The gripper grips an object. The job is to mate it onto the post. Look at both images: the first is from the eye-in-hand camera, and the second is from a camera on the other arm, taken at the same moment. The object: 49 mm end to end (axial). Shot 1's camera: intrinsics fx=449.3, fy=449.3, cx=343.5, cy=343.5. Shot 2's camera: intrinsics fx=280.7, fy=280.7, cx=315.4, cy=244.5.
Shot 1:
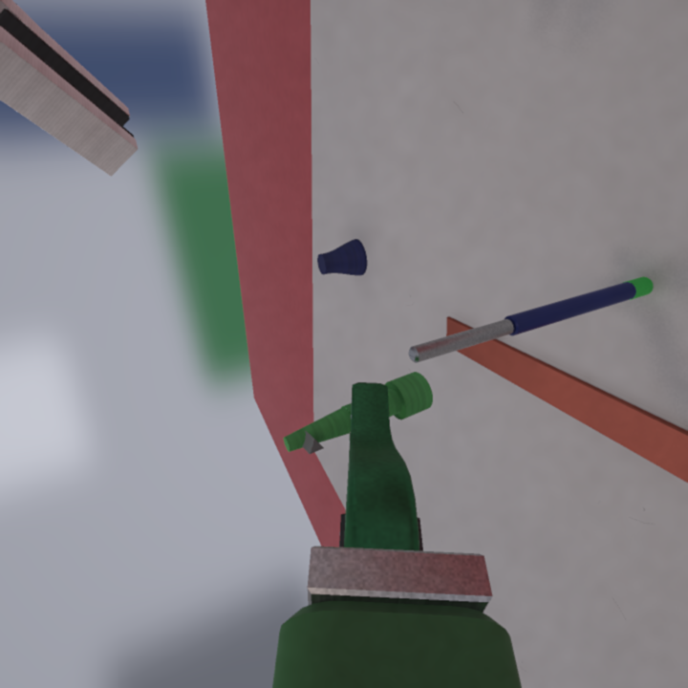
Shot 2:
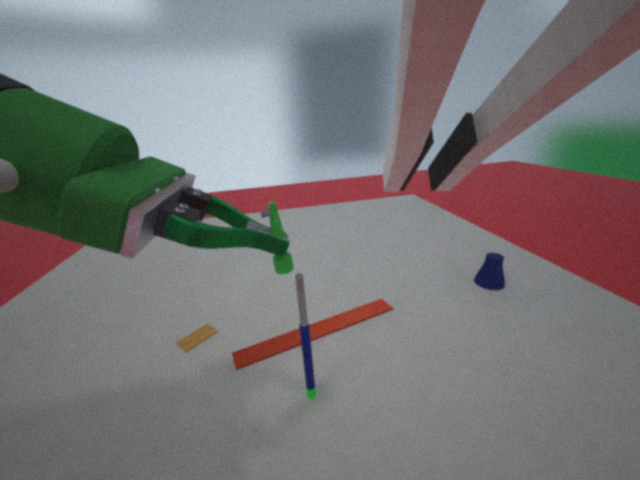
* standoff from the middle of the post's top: 0.8 mm
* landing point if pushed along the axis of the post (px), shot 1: [423, 389]
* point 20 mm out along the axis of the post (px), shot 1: [359, 370]
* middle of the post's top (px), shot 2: [298, 274]
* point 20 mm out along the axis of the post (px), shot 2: [296, 248]
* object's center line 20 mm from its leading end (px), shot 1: [370, 410]
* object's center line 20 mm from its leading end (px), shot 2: [279, 244]

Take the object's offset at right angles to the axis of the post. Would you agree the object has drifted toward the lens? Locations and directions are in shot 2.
No
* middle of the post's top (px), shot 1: [411, 355]
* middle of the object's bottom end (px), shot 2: [284, 269]
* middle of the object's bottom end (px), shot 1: [421, 390]
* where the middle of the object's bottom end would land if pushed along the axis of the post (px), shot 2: [284, 270]
